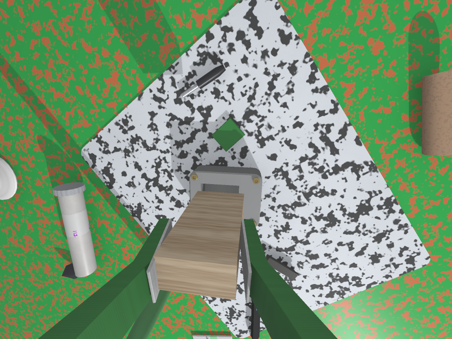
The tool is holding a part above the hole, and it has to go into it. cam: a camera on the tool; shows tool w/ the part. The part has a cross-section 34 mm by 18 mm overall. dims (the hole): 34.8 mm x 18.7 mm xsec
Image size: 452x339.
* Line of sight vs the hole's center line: 23.9 degrees
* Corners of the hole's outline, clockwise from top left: (200, 183), (239, 185), (238, 205), (201, 202)
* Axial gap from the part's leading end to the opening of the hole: 32 mm
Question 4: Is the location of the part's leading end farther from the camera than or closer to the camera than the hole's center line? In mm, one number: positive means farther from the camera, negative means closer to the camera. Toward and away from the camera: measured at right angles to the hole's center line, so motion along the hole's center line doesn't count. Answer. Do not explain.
-7
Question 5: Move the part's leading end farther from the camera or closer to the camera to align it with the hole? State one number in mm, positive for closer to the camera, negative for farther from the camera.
-7
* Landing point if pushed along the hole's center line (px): (225, 188)
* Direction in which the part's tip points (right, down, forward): [0.14, -0.30, 0.94]
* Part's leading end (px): (220, 203)
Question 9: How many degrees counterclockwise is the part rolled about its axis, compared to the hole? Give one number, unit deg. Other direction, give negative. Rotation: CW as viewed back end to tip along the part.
+0.5
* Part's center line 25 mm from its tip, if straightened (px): (214, 220)
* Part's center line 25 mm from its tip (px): (214, 222)
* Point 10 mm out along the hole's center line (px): (217, 198)
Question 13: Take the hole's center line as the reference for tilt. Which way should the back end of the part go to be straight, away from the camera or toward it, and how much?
Toward the camera, 3.1 degrees.
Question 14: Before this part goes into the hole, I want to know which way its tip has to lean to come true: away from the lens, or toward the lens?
Away from the lens
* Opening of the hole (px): (219, 194)
